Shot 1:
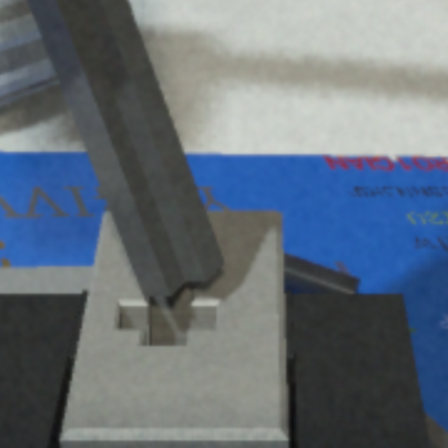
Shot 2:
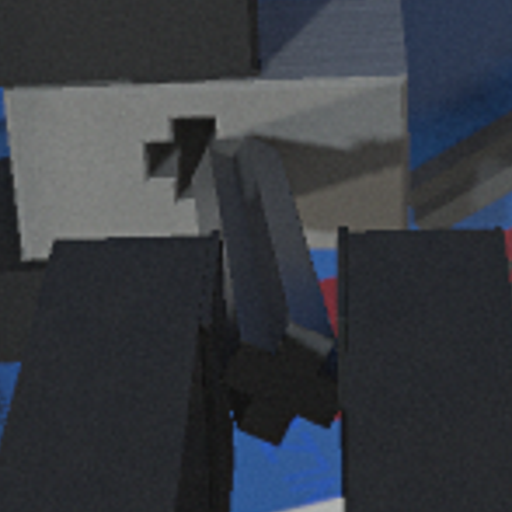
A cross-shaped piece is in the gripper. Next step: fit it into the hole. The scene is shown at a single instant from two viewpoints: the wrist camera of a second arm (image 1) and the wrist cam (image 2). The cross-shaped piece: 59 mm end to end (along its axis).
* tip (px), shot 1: [181, 273]
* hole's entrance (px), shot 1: [167, 314]
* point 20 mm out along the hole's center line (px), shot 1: [162, 158]
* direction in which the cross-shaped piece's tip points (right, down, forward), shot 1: [0.31, 0.90, 0.32]
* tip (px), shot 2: [240, 181]
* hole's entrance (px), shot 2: [196, 160]
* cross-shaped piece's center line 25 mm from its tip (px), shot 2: [256, 253]
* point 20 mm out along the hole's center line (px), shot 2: [188, 271]
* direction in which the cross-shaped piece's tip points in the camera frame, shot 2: [-0.14, -0.15, 0.98]
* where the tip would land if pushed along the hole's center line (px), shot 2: [241, 169]
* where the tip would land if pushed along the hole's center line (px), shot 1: [181, 290]
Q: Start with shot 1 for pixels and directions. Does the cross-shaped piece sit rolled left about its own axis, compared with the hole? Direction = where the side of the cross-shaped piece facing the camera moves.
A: yes
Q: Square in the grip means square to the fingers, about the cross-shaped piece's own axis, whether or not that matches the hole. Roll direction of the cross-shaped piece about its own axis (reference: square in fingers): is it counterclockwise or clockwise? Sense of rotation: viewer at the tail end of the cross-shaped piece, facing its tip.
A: clockwise
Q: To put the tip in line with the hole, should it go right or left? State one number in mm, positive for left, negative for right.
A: 1.7
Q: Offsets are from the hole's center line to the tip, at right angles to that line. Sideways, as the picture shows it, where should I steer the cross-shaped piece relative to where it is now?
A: Further left
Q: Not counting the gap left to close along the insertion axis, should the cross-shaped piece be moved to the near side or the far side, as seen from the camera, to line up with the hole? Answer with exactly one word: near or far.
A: near
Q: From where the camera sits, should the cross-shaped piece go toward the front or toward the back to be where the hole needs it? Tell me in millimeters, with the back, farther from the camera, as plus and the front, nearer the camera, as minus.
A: -4.7 mm
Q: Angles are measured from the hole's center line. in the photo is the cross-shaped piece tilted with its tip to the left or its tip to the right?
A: right
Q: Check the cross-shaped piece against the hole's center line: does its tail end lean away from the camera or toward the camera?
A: away
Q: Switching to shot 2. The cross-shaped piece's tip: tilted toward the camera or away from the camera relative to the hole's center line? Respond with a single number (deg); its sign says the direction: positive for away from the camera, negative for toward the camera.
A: 18
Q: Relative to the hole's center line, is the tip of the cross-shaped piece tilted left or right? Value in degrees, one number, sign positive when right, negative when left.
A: -4
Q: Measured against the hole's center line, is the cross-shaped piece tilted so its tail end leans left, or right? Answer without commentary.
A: right
